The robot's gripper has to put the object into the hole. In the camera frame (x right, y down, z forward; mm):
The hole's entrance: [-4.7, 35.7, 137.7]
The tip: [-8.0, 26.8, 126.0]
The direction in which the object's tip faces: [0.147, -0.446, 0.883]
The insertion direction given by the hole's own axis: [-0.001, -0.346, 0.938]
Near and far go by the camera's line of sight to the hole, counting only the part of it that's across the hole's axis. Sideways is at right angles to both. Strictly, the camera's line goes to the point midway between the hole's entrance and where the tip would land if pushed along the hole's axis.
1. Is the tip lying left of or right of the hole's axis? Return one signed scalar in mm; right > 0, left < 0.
-4.3
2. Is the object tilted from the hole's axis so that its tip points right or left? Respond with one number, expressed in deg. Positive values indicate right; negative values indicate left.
8.0
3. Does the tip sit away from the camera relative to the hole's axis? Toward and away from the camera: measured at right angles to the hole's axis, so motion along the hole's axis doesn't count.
no
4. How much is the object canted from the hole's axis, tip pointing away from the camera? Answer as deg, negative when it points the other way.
-7.3
